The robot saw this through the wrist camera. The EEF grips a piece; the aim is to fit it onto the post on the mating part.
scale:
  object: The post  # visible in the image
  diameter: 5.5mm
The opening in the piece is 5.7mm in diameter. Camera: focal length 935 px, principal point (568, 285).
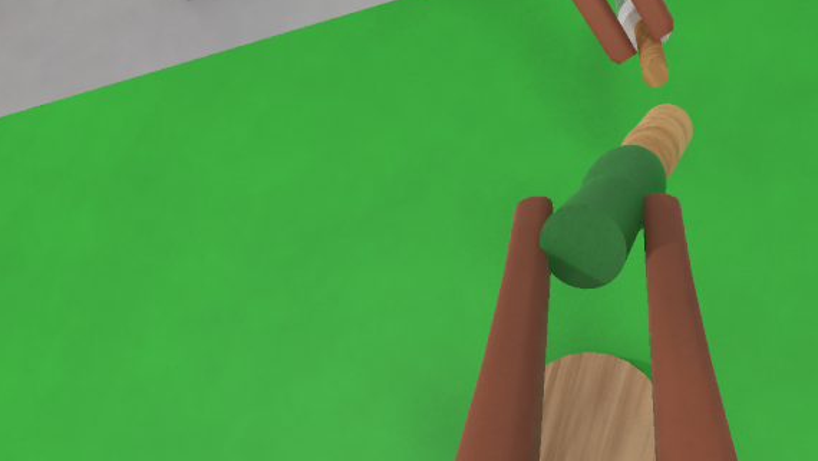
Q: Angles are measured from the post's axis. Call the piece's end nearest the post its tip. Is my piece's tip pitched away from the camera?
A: Yes.

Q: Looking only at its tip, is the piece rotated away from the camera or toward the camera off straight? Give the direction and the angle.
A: Away from the camera, 17°

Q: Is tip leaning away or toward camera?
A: away

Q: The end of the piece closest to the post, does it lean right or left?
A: It leans right.
